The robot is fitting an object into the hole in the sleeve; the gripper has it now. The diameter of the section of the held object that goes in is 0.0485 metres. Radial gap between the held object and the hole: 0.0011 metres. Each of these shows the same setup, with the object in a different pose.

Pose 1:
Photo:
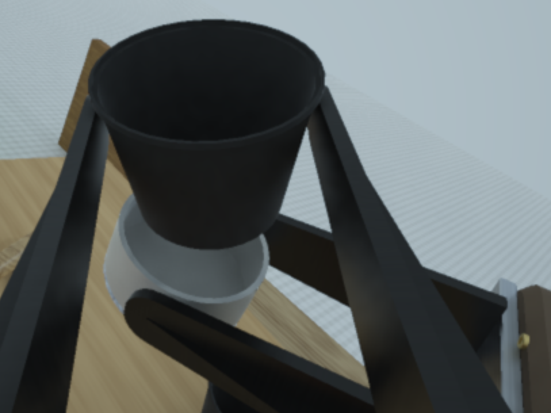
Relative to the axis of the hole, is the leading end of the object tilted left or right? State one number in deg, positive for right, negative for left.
19
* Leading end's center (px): [210, 195]
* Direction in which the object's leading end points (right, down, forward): [0.06, 0.81, 0.58]

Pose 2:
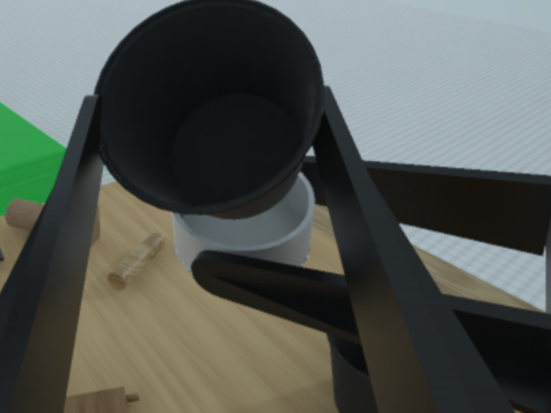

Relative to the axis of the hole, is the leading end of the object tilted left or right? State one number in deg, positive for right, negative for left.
11

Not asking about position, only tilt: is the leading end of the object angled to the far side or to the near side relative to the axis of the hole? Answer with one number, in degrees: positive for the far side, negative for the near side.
31
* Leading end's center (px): [234, 153]
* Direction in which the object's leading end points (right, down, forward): [0.27, 0.39, 0.88]

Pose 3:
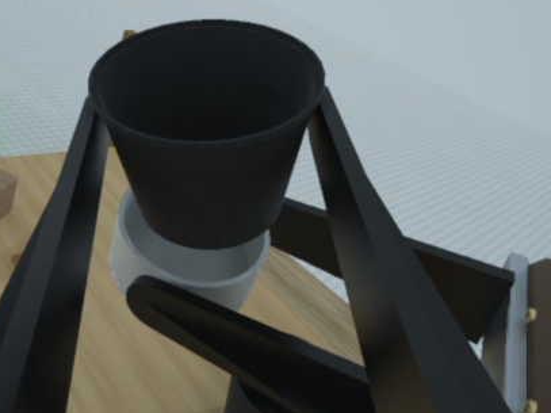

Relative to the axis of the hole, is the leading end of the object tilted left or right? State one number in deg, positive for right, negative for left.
15
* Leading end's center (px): [210, 195]
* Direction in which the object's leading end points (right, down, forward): [0.06, 0.81, 0.58]

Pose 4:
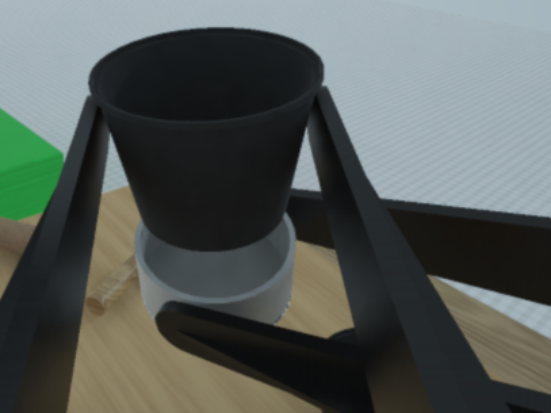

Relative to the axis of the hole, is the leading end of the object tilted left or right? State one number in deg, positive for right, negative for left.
1

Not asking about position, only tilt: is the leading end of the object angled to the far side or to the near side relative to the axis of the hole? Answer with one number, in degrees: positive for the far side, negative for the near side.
-7
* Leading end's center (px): [212, 202]
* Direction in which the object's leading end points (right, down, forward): [0.07, 0.88, 0.47]

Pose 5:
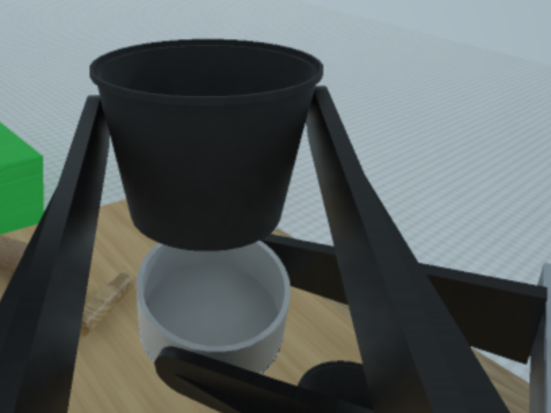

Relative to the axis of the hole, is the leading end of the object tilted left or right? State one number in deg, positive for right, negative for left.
2

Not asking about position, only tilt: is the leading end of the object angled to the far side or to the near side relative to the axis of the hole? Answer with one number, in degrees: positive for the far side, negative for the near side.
-15
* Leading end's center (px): [205, 209]
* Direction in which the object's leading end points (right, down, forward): [0.01, 0.94, 0.34]

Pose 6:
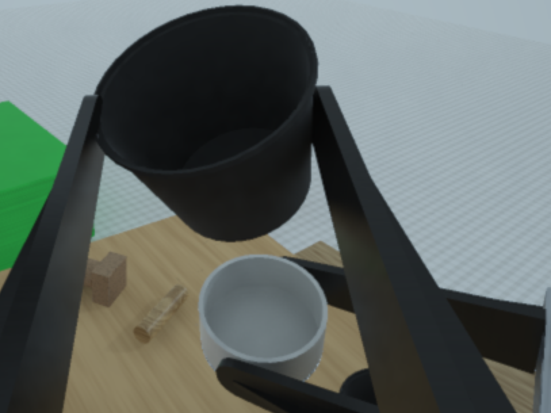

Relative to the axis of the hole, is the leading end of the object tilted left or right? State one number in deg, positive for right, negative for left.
14

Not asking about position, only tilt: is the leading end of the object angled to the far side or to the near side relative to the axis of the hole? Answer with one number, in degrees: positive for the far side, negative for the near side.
11
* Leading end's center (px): [240, 180]
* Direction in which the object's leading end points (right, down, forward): [0.32, 0.67, 0.67]

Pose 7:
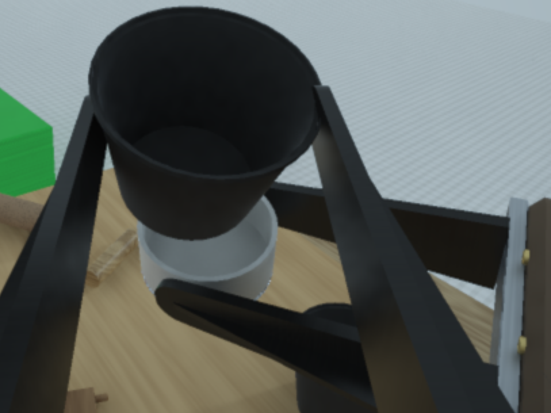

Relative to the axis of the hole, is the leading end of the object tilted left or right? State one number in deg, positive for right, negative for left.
-8

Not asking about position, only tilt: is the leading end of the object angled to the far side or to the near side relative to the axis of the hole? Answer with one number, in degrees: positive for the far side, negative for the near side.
11
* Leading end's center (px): [187, 178]
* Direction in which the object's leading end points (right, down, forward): [-0.12, 0.65, 0.75]
